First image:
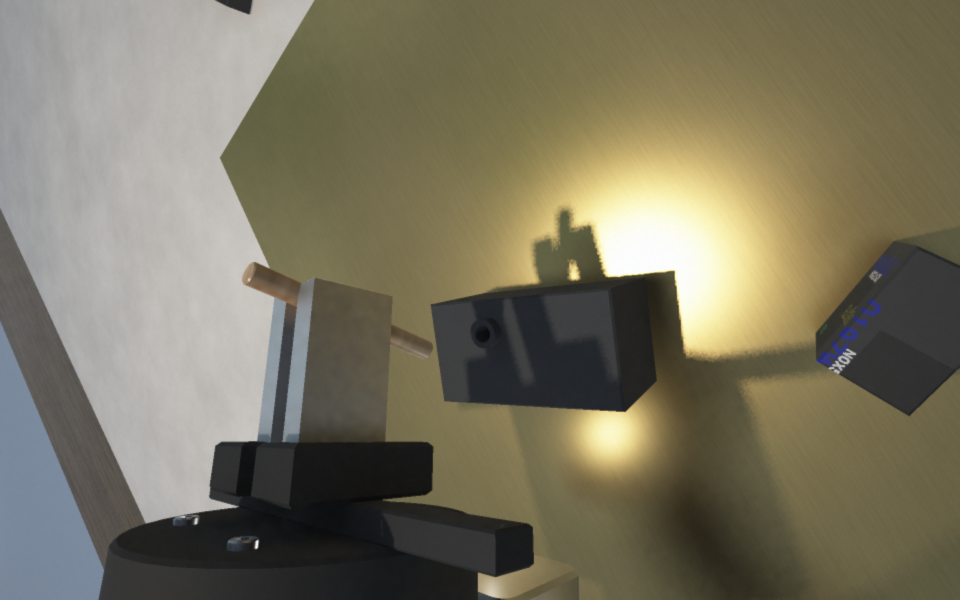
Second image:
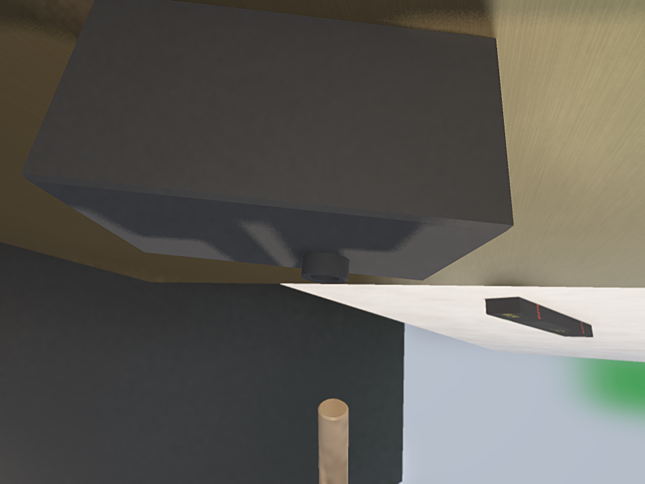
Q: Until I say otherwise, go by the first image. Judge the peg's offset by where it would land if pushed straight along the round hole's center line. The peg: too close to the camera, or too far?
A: Too far
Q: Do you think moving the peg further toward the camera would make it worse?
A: No
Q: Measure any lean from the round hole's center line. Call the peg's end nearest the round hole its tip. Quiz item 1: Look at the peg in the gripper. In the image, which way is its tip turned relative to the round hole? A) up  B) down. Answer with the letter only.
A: B
